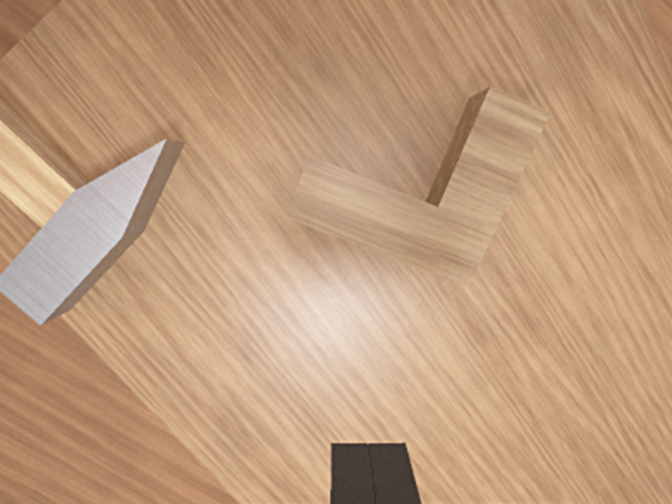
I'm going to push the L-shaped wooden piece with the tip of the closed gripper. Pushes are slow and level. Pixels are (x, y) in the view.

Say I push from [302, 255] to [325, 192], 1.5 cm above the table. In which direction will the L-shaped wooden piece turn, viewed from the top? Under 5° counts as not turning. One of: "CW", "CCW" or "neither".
CW
